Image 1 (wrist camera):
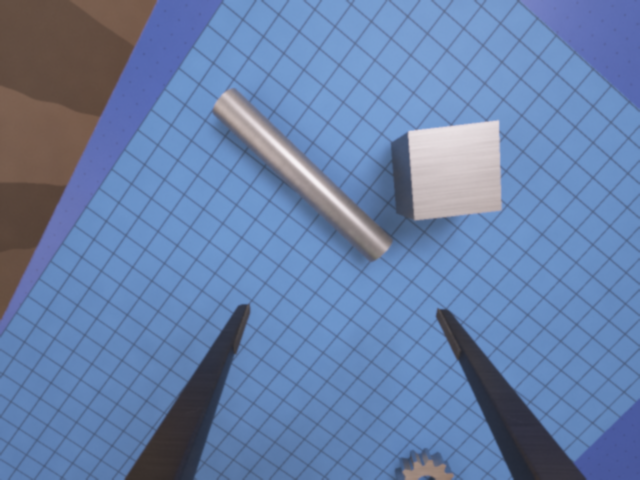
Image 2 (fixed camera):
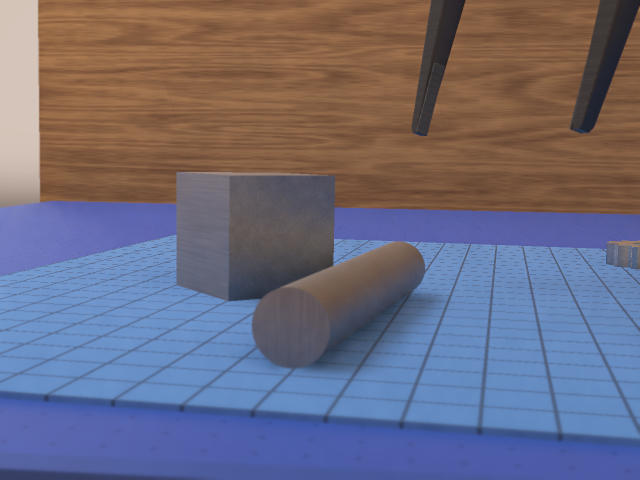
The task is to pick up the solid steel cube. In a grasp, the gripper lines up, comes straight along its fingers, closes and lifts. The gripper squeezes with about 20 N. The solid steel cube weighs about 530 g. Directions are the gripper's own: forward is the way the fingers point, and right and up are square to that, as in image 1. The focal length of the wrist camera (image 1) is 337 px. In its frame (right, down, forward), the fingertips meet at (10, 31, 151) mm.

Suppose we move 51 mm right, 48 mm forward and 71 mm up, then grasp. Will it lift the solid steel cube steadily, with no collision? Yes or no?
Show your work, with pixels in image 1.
Open fingertips: (365, 131) and (535, 135)
Their height above the table: 28 mm
Way in: clear.
The fingers overlap it by 13 mm from their tips.
Width at the pads: 41 mm
Once gripped, the pads press on it head-on.
Weight: about 530 g
Center of mass: (440, 173)
The pads can hold that.
Answer: Yes
